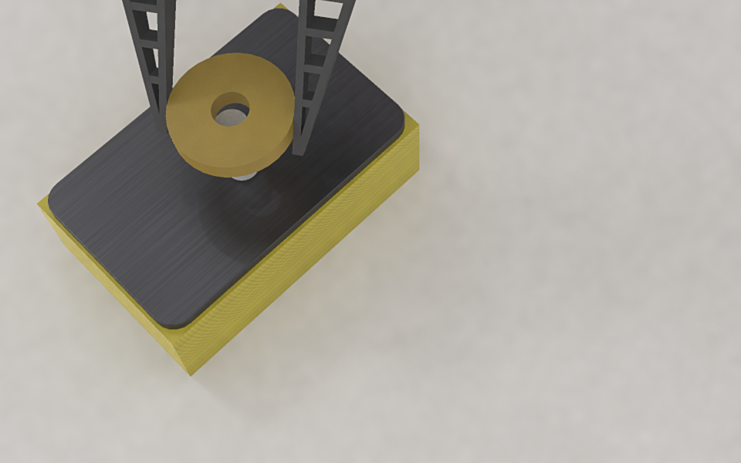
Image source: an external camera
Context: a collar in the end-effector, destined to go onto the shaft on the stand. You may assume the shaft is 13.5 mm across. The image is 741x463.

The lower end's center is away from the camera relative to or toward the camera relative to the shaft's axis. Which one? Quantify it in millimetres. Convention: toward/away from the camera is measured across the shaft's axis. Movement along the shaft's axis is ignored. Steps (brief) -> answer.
Lower end at (234, 120), shaft at (230, 123)
Gap along the axis ≈ 3.7 mm
Pushed straight on, it lands at (235, 124)
Its miss has a component of 2.6 px toward the camera
Scale that way ≈ 2.33 px/mm
Offset = 2.6 / 2.33 = 1.1 mm
Answer: Toward, 1.1 mm
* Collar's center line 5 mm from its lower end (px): (231, 113)
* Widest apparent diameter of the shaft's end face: 30 px
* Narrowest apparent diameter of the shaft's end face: 26 px
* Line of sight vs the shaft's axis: 29 deg
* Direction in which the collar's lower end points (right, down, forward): [0.08, 0.40, 0.91]
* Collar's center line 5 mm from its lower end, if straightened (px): (232, 113)
